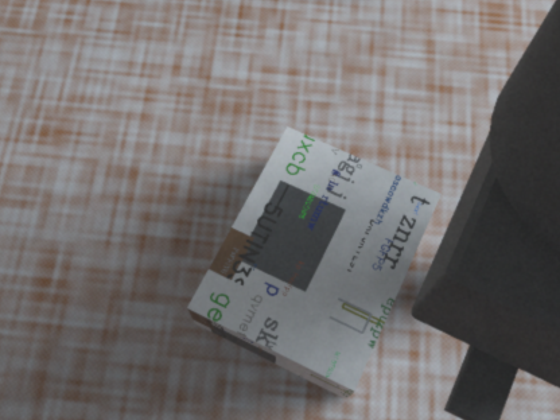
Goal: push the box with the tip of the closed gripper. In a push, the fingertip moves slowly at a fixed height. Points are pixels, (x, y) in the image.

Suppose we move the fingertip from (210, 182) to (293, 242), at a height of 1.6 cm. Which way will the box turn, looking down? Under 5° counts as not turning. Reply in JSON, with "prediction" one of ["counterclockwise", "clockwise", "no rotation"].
{"prediction": "no rotation"}
